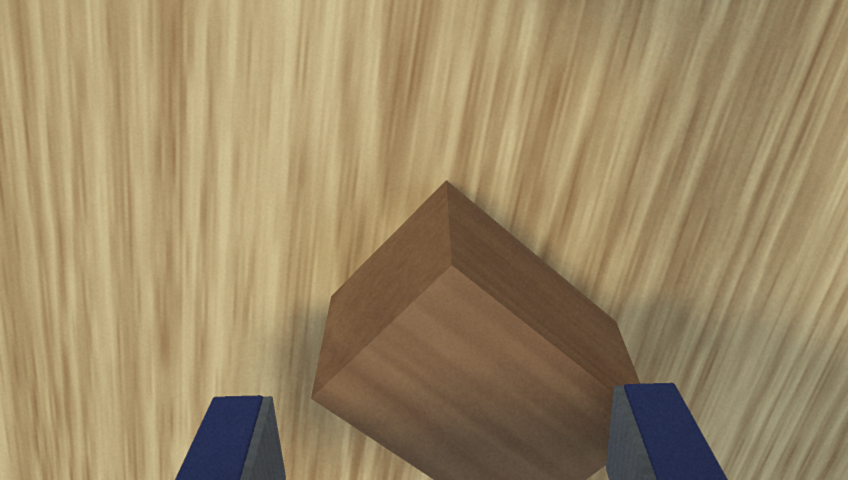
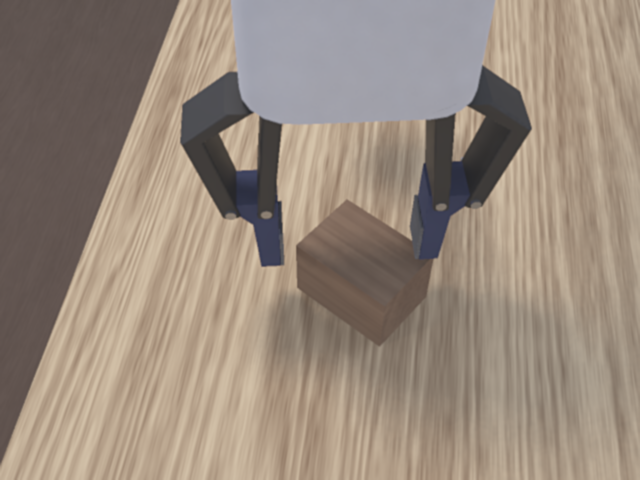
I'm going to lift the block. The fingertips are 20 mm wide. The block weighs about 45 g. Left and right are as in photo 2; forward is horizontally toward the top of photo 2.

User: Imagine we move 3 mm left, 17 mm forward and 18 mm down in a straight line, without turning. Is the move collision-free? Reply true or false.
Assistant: false
